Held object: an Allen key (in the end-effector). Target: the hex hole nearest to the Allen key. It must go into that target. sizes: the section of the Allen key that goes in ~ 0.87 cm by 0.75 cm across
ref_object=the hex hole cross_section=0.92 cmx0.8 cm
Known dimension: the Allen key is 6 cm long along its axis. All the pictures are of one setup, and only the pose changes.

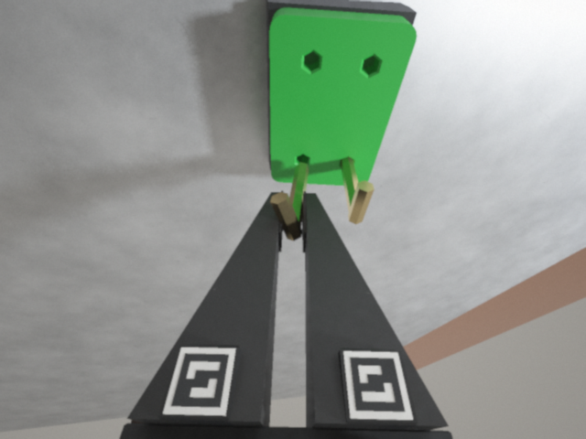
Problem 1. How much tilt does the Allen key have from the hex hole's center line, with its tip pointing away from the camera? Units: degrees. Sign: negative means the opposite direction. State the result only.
5.1
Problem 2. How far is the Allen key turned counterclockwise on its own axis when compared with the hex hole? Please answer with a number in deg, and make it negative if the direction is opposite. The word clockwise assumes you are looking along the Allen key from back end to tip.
20.7
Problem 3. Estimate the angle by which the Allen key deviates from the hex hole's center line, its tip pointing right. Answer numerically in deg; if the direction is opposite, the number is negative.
5.3
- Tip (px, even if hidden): (302, 167)
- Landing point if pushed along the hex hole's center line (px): (302, 161)
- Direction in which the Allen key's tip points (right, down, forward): [0.11, -0.68, 0.73]

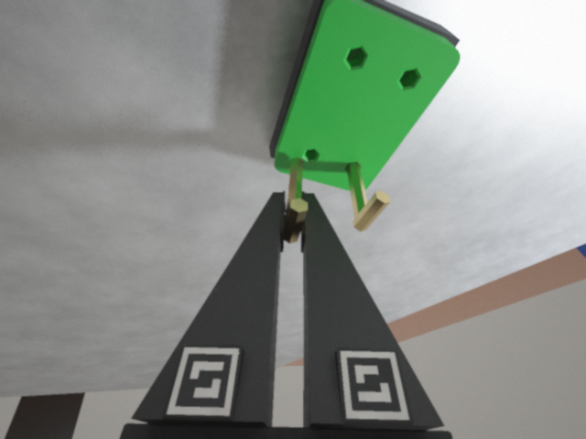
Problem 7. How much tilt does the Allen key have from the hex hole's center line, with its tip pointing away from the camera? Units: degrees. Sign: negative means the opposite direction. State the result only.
0.3
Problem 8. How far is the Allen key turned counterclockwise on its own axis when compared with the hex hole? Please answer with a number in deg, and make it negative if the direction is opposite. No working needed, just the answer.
8.1
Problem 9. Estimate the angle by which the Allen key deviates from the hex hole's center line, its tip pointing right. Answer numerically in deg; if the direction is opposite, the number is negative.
1.6
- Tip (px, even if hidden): (296, 162)
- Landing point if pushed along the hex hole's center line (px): (296, 158)
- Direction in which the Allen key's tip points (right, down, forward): [0.06, -0.76, 0.65]

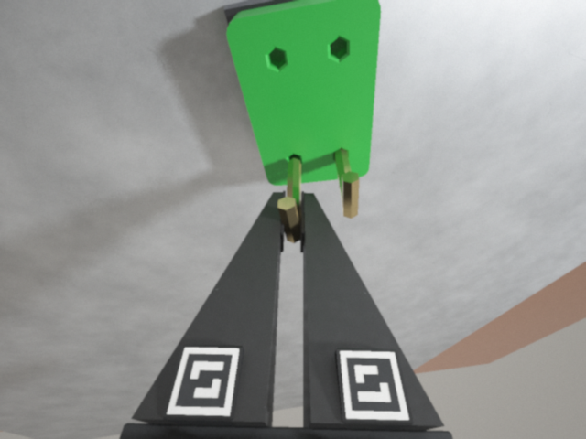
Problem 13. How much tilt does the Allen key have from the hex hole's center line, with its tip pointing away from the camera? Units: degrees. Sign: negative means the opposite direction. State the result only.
0.0
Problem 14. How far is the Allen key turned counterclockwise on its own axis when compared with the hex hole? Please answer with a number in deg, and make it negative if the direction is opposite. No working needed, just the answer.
0.0
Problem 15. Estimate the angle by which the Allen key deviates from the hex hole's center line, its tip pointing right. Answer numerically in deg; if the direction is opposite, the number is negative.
0.0
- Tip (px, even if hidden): (294, 163)
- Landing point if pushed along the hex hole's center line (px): (294, 160)
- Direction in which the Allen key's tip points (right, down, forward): [0.02, -0.74, 0.67]

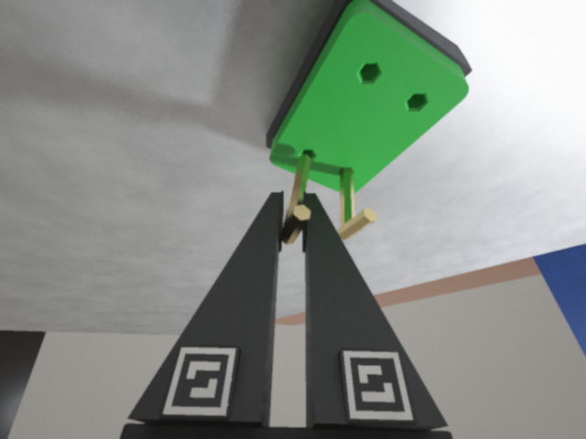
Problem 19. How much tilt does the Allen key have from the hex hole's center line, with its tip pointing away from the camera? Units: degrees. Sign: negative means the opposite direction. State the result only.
2.0
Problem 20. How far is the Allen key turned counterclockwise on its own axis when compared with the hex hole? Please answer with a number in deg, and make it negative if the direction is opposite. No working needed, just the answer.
9.7
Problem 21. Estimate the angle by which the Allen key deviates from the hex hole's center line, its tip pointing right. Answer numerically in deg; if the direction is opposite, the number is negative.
3.9
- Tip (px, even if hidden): (304, 158)
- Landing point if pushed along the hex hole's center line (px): (305, 154)
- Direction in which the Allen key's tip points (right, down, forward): [0.16, -0.80, 0.58]

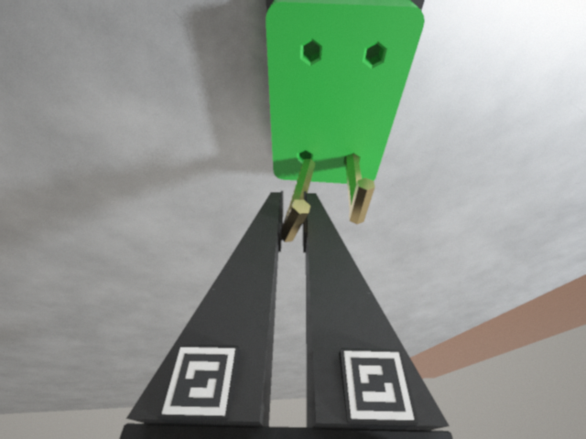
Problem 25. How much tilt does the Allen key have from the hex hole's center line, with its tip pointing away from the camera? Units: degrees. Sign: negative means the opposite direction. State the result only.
-0.6
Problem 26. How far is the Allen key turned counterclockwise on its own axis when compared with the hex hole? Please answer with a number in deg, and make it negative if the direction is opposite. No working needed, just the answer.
-16.6
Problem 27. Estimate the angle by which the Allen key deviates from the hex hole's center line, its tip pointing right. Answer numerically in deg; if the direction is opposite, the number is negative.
7.9
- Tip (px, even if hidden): (308, 163)
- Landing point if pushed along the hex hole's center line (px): (309, 160)
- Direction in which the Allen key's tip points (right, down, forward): [0.21, -0.73, 0.65]

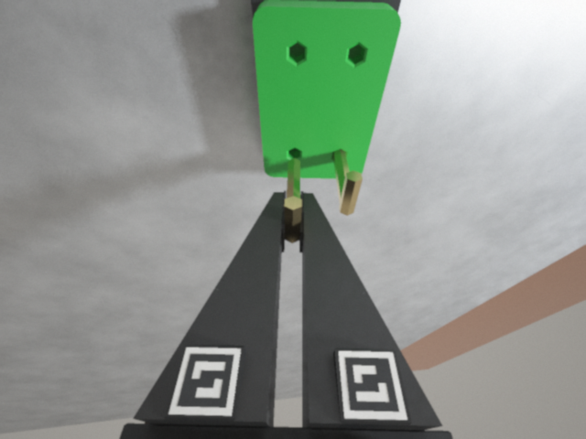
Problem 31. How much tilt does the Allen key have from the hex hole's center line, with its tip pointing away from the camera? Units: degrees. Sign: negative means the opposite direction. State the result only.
0.0
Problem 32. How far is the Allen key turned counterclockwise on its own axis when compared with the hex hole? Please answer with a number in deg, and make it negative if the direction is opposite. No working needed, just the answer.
0.0
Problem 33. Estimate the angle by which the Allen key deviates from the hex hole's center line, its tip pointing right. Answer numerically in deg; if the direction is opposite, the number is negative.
0.0
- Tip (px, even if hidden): (294, 163)
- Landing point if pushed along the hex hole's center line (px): (294, 154)
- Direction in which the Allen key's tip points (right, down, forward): [0.02, -0.74, 0.67]

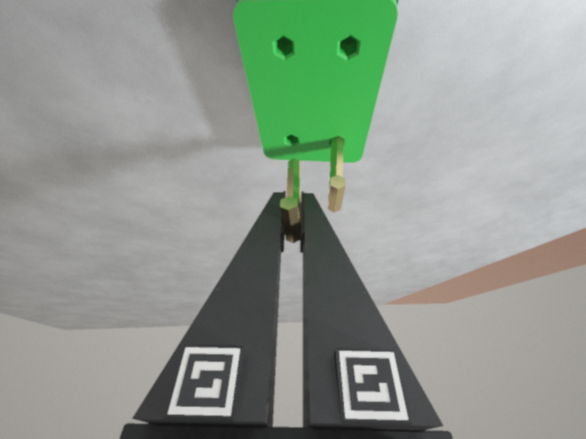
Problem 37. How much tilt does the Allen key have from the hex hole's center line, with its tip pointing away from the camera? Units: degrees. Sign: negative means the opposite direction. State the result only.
14.8
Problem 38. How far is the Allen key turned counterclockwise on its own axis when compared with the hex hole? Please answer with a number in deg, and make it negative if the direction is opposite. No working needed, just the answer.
2.5
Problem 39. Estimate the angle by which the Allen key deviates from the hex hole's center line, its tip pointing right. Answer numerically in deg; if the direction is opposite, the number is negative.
-3.4
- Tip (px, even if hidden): (294, 163)
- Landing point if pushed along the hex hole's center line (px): (296, 143)
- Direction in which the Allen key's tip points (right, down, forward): [0.02, -0.74, 0.67]

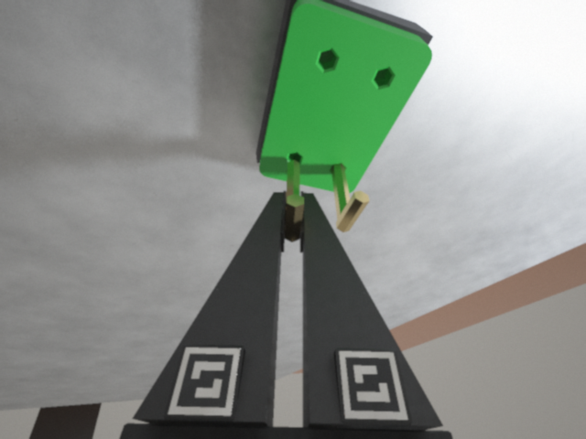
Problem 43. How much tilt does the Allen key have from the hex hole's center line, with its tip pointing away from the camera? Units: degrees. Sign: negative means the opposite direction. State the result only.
2.8
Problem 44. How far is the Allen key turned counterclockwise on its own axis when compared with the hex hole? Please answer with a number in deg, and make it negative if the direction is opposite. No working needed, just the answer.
11.4
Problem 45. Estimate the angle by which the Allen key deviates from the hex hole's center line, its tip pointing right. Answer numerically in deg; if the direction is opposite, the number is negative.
-0.6
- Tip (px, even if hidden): (293, 165)
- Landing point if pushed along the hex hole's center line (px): (293, 162)
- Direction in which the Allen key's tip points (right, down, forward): [0.01, -0.71, 0.70]
